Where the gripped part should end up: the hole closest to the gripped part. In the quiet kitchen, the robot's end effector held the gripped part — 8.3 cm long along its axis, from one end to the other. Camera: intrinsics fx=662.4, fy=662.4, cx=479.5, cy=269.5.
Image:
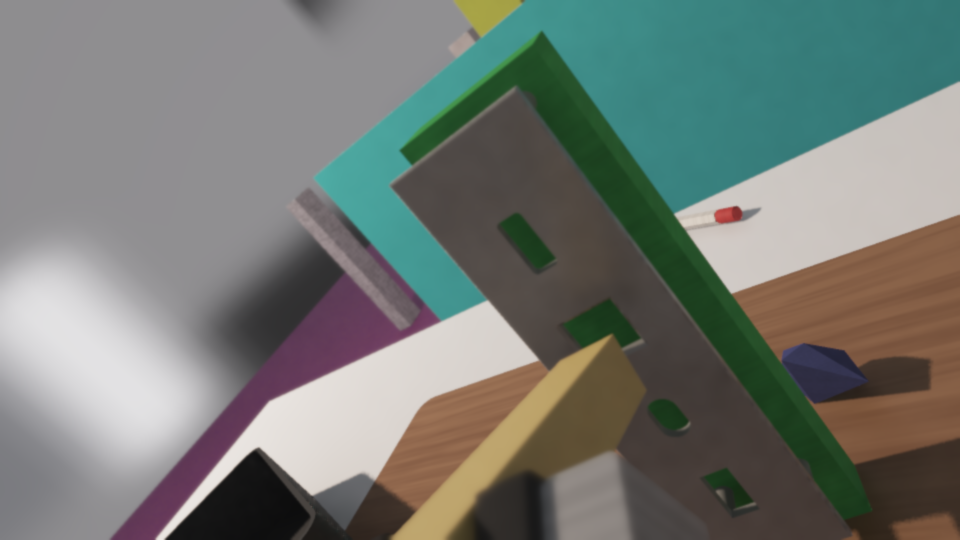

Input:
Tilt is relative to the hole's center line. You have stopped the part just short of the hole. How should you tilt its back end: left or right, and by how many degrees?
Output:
Right, 13°

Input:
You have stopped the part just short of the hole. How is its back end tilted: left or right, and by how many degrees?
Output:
Left, 13°

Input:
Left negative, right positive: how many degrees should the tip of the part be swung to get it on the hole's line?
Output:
-13°

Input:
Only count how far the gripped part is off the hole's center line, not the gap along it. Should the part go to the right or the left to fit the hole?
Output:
It should go to the left.

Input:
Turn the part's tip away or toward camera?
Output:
toward

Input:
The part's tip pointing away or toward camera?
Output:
away

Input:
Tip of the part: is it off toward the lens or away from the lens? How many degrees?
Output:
Away from the lens, 16°
